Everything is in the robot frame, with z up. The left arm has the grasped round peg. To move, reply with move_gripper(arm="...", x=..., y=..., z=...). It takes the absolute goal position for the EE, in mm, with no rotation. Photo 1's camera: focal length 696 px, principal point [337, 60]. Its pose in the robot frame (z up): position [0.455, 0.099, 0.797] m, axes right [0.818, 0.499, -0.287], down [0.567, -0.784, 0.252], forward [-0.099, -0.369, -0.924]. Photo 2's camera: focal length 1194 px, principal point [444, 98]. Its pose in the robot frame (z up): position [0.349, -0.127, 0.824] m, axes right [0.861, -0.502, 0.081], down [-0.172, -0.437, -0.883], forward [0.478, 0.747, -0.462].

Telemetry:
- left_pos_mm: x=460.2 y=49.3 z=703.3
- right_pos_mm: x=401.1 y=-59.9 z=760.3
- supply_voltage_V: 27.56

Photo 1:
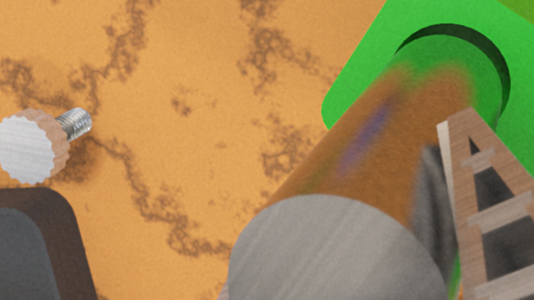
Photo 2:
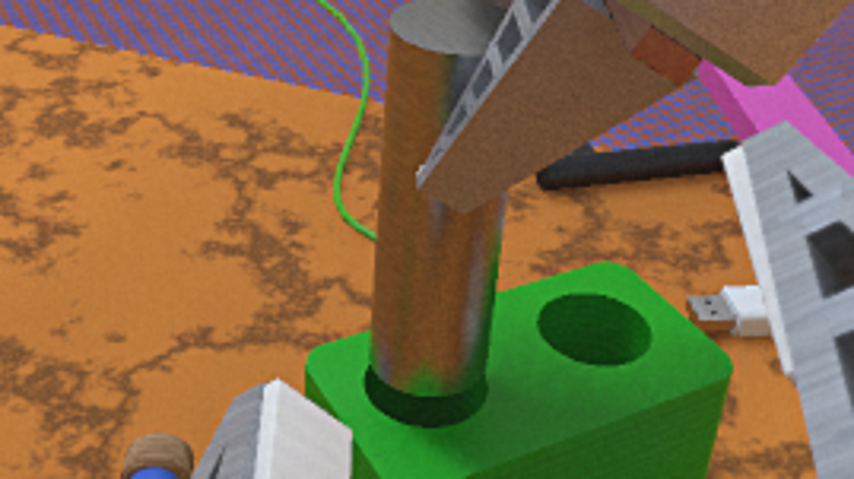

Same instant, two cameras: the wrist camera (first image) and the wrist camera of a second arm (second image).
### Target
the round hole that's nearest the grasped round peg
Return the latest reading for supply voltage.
27.56 V
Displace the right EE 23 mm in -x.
move_gripper(arm="right", x=378.1, y=-59.9, z=760.3)
